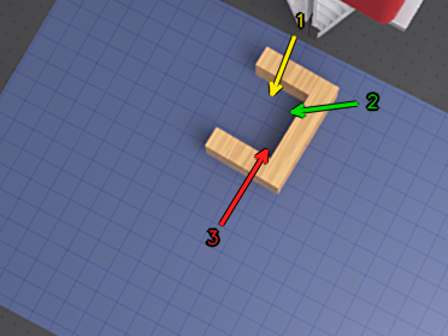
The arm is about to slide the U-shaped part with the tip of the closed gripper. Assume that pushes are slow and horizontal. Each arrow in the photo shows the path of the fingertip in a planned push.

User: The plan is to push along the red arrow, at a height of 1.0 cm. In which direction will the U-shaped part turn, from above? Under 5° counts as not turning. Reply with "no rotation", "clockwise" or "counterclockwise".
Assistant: no rotation

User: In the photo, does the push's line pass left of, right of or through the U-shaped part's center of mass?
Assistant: Through it

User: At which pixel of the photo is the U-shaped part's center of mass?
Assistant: (280, 125)
